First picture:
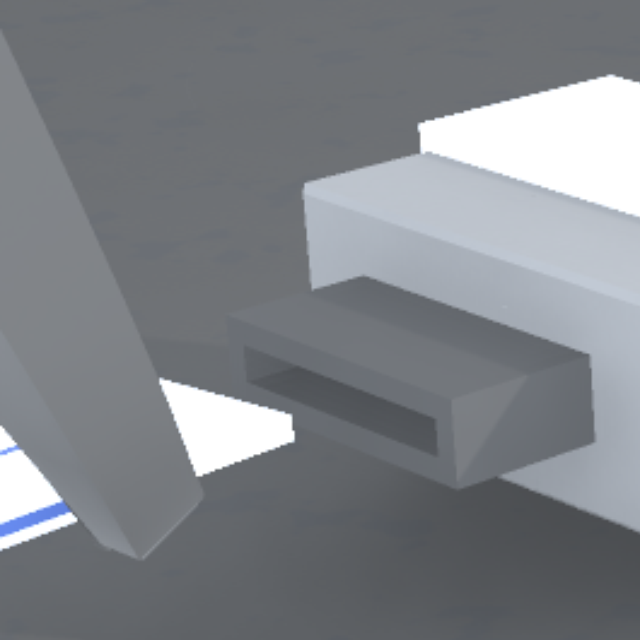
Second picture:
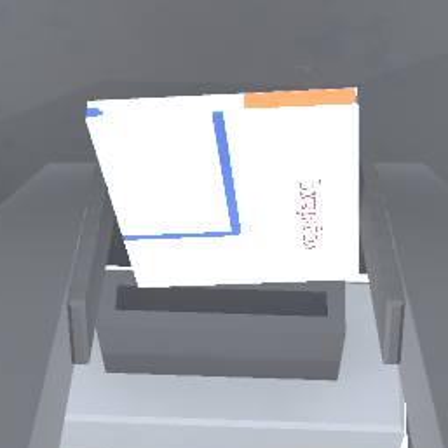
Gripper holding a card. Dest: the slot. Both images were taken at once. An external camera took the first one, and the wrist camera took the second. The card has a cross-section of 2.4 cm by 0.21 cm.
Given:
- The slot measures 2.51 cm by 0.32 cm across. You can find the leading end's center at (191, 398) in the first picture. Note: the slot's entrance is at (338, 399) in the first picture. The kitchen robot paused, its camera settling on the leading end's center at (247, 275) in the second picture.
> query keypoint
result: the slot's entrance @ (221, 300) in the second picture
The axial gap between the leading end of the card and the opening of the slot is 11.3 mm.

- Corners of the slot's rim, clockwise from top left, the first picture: (243, 344), (435, 418), (438, 457), (246, 382)
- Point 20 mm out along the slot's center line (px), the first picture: (120, 467)
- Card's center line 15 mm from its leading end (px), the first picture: (29, 455)
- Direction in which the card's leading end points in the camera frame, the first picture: [0.59, -0.30, 0.75]
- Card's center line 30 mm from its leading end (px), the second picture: (223, 115)
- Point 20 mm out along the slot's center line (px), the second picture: (219, 215)
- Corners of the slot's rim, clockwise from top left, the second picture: (117, 285), (327, 292), (327, 316), (115, 309)
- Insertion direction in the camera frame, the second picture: [0.00, 0.58, 0.82]
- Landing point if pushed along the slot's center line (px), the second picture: (246, 320)
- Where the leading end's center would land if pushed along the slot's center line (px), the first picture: (312, 362)
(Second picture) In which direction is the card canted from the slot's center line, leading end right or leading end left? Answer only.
Right
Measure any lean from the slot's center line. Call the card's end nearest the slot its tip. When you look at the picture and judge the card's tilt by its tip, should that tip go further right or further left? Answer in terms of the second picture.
The tip should go further left.
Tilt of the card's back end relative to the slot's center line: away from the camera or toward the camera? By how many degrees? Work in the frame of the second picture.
Away, 1 deg
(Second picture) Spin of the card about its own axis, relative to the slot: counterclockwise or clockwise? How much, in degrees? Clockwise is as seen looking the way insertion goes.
Counterclockwise, 2 deg
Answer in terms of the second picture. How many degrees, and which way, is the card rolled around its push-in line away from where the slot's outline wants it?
2° counterclockwise.
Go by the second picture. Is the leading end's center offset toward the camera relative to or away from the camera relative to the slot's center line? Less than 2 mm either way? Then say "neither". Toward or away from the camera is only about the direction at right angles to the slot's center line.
Toward
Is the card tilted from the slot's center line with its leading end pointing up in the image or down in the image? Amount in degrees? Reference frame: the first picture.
Up, 2 deg
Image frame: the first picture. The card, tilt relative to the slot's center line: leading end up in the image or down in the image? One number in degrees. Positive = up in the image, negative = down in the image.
2
